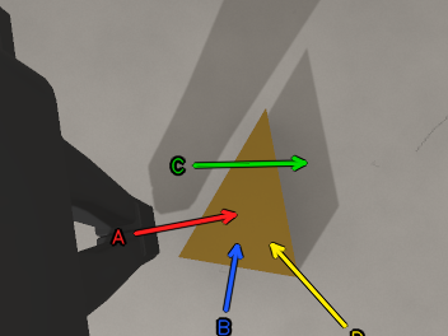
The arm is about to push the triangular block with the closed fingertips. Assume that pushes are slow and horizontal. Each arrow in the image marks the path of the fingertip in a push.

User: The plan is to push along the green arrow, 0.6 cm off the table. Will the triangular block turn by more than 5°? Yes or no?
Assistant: Yes
